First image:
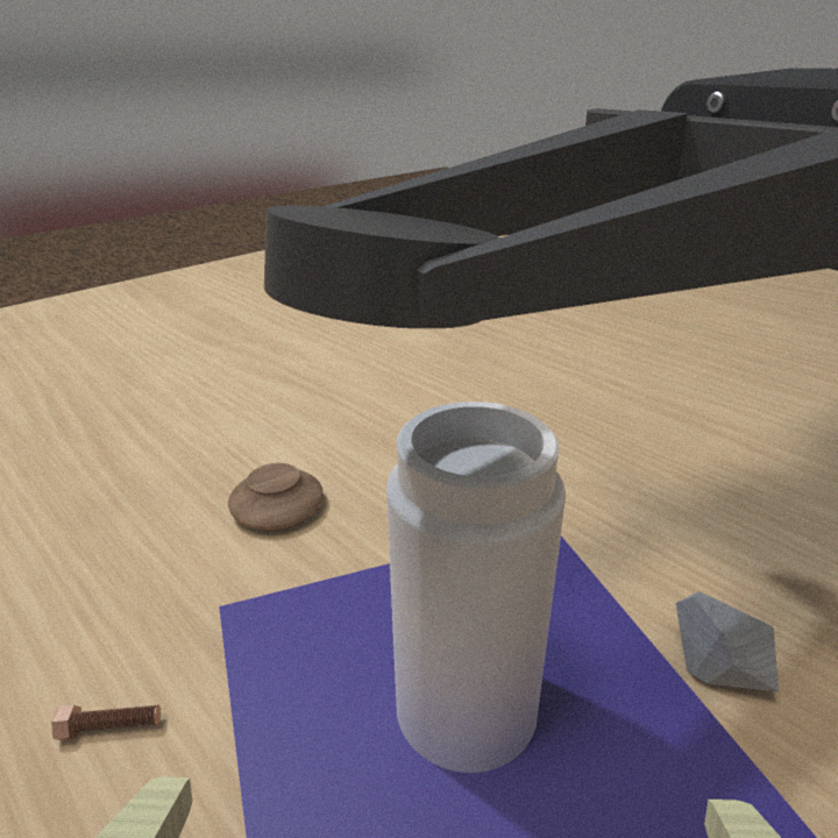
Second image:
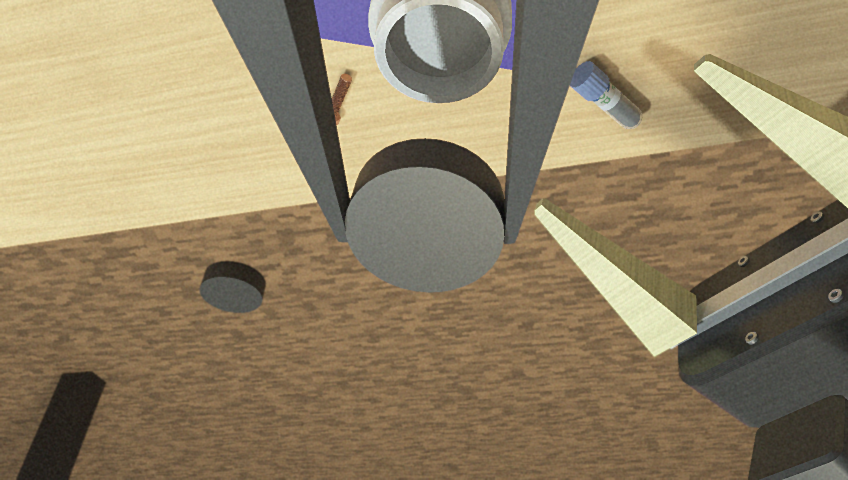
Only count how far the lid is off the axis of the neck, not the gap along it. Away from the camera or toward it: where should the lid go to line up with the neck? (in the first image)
Away from it

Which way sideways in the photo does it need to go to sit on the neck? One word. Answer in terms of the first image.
right

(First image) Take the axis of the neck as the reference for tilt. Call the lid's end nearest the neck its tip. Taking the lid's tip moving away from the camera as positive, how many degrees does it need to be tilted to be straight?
7.8°

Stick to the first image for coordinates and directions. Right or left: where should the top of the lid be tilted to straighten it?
left

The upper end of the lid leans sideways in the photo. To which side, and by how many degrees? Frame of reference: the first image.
Right, 7.7°

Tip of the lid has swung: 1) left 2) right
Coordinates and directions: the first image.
1
